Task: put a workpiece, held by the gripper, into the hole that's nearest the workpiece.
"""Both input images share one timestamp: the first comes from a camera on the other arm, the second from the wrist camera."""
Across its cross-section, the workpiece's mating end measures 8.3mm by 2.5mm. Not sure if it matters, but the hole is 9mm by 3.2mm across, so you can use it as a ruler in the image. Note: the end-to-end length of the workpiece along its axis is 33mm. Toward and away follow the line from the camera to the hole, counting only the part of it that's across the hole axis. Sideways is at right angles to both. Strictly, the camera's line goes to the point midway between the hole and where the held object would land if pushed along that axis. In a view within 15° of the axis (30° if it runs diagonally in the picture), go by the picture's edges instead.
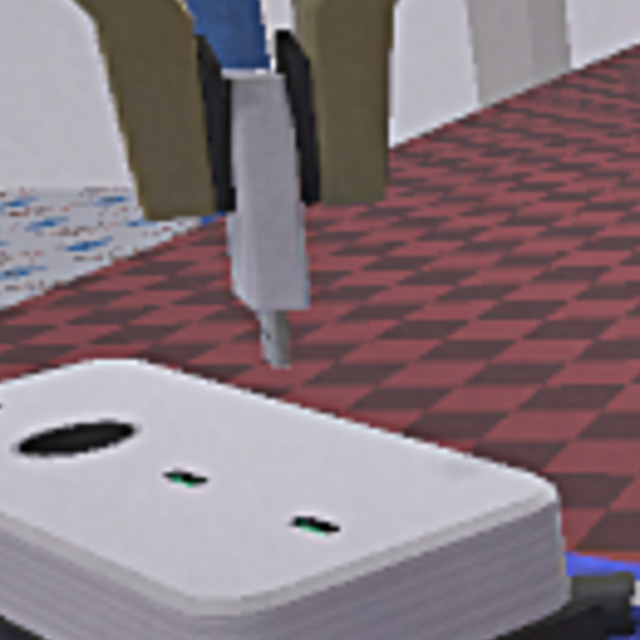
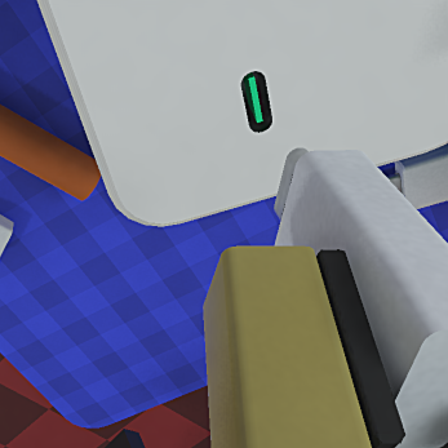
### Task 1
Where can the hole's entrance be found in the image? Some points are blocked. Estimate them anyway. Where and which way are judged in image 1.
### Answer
[314, 525]
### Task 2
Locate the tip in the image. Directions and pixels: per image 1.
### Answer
[278, 360]
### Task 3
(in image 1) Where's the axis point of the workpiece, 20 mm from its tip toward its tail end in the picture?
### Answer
[260, 187]
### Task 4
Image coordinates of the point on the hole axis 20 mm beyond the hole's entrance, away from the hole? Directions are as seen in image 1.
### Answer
[285, 366]
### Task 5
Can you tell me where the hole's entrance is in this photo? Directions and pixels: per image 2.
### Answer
[257, 102]
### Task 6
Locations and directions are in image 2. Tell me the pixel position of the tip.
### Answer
[290, 181]
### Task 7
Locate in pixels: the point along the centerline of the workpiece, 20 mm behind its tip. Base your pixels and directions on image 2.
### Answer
[365, 291]
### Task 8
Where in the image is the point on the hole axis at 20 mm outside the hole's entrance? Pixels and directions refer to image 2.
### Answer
[293, 179]
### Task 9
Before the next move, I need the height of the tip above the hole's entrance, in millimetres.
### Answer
20.8
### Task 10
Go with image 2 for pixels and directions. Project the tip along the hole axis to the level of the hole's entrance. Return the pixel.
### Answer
[252, 101]
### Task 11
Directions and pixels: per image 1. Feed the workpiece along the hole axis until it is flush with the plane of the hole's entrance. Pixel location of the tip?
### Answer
[308, 525]
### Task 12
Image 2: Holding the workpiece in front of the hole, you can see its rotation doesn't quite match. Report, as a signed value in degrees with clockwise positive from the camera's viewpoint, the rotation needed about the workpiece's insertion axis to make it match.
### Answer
-21 degrees
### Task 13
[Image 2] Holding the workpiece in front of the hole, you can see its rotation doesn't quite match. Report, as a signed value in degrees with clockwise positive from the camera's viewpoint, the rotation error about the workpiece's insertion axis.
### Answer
+21 degrees
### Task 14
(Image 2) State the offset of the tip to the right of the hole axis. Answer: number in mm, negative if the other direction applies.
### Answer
-0.4
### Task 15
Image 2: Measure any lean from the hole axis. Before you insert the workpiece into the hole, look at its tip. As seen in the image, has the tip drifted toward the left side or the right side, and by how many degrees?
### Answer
The left side, 5 degrees
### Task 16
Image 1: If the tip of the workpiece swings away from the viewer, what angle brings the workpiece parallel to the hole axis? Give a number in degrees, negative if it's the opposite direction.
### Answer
2
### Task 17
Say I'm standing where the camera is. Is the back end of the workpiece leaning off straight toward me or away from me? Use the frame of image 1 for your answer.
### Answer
Away
